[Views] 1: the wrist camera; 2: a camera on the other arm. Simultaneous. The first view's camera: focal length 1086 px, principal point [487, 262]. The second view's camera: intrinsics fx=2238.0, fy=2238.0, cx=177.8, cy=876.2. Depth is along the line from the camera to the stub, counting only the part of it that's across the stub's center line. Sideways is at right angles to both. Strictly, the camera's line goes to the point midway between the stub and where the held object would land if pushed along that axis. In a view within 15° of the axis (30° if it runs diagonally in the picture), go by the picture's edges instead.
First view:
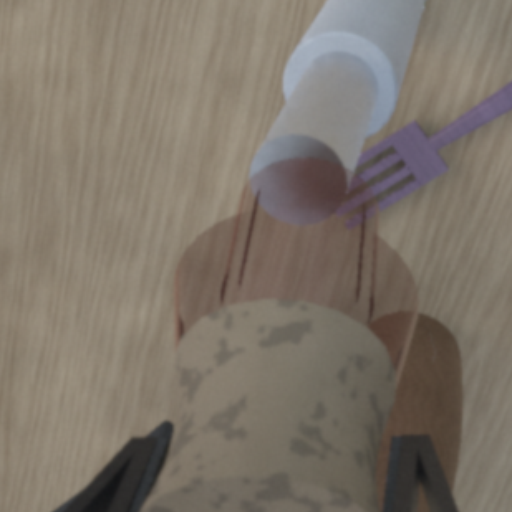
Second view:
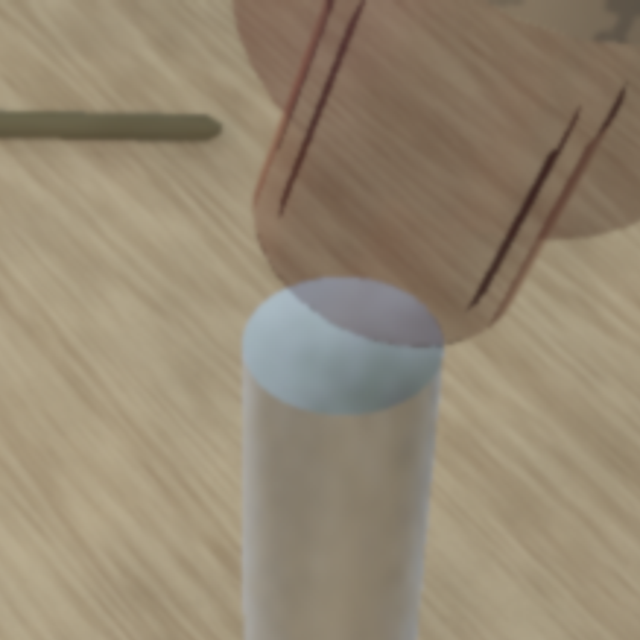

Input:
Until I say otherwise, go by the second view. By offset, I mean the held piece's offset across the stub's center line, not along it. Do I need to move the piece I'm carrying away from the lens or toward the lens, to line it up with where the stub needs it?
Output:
I need to move it toward the lens.
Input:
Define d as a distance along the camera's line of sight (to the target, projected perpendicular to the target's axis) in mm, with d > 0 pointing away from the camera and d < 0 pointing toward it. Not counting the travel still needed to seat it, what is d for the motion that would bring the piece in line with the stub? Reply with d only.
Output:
-1.8
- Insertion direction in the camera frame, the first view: [0.01, -0.44, 0.90]
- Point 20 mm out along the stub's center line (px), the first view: [275, 230]
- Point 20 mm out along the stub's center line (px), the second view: [352, 130]
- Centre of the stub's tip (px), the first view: [298, 180]
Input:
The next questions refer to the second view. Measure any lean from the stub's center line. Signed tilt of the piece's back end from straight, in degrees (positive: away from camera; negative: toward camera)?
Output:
-8°
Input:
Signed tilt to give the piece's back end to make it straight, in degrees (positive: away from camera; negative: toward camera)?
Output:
+8°
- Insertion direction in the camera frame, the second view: [0.03, 0.57, 0.82]
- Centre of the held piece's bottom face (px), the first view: [310, 211]
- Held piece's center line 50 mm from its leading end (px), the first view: [273, 476]
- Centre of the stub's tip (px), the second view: [342, 344]
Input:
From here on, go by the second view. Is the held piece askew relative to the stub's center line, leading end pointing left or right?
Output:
Left
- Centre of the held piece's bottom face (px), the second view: [388, 234]
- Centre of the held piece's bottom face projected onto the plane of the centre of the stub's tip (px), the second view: [382, 330]
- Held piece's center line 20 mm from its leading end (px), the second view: [478, 37]
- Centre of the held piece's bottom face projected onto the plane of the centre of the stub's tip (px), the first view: [319, 189]
